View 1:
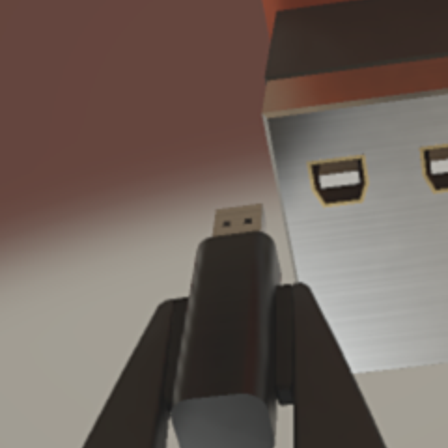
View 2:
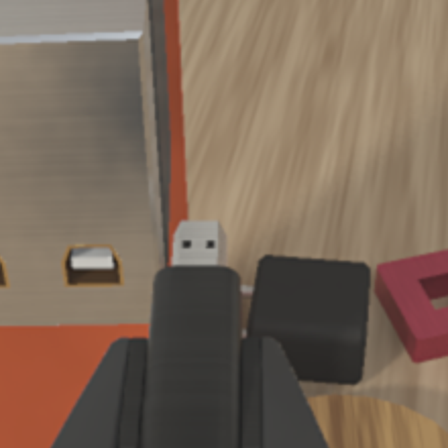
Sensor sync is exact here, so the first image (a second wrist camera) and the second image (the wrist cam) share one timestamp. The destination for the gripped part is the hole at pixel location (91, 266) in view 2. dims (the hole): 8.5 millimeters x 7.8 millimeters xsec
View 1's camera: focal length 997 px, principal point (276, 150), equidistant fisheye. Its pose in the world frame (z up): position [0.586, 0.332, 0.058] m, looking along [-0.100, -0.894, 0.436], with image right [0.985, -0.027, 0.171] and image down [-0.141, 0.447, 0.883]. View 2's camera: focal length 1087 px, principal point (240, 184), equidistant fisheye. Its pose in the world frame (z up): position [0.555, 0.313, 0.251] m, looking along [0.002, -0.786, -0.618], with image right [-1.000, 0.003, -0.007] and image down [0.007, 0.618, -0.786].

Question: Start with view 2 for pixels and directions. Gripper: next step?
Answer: Tilt the gripped part's back end 2° to the right, pivoting on its leading end. Shift the gripped part 16.6 mm to the left and 7.3 mm further from the camera. Then slide it straight in.
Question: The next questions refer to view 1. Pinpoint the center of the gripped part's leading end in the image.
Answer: (243, 223)
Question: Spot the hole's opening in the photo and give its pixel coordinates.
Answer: (339, 181)
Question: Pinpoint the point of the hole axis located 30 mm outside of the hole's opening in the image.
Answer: (339, 285)
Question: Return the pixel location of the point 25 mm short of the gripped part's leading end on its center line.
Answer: (234, 309)
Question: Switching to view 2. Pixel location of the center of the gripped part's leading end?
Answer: (200, 237)
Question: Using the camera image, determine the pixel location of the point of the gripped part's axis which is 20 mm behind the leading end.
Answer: (196, 332)
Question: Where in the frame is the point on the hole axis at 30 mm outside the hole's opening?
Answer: (77, 413)
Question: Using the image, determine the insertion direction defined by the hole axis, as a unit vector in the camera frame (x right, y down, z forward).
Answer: [-0.03, -0.62, 0.79]
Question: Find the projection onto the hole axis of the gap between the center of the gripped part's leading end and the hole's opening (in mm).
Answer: 0.3
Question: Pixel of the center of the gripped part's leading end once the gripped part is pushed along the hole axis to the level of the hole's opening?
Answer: (200, 236)
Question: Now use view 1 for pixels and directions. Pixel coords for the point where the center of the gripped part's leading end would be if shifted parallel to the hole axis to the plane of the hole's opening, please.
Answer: (243, 223)
